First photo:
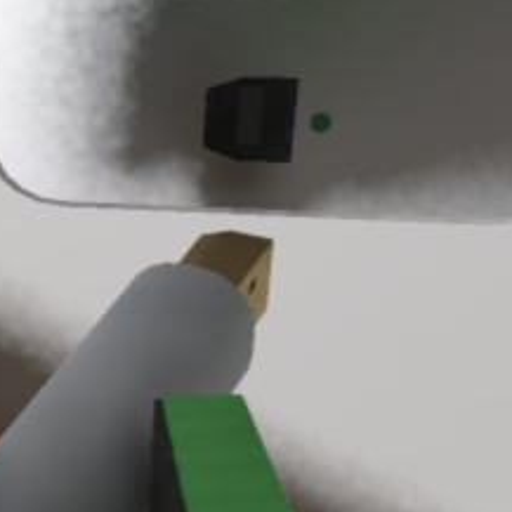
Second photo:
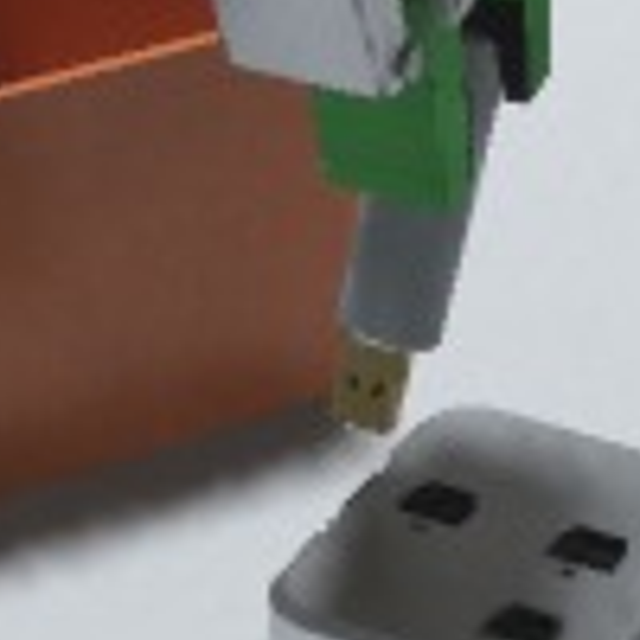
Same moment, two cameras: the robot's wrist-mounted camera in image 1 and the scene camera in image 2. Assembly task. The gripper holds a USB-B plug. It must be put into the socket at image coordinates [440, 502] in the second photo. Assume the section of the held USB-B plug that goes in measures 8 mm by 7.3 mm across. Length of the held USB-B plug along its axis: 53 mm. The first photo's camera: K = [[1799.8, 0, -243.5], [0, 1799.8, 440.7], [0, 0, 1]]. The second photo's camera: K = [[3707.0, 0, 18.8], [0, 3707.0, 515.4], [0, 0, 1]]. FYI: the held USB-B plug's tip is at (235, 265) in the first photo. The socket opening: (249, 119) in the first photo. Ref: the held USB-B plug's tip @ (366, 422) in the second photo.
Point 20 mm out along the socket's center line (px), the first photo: (241, 226)
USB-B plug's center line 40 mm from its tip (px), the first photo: (66, 487)
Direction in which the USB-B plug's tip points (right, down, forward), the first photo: [0.53, -0.53, 0.66]
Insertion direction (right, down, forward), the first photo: [0.24, -0.62, 0.75]
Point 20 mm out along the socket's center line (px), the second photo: (450, 372)
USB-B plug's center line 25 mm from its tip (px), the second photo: (409, 241)
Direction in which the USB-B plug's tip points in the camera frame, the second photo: [-0.19, 0.93, 0.32]
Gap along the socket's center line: 9 mm
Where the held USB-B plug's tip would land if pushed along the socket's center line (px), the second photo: (363, 478)
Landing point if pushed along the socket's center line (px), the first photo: (239, 218)
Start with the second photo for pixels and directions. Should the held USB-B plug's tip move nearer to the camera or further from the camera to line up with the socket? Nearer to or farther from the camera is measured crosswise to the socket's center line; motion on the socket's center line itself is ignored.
Nearer
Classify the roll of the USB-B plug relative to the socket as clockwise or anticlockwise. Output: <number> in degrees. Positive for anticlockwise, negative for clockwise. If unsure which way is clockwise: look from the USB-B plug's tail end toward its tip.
0
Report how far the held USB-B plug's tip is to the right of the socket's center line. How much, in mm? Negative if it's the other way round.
-10
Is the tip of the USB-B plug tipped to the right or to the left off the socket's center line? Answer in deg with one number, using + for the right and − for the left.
-9
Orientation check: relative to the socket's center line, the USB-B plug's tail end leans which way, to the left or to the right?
Right
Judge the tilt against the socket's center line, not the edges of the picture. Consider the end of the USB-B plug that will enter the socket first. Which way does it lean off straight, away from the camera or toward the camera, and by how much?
Toward the camera, 16°
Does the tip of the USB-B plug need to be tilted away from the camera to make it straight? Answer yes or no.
yes
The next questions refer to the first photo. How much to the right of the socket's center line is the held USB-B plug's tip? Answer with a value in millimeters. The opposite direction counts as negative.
0
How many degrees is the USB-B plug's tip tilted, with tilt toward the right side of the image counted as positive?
18°
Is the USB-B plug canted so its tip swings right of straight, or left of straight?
Right
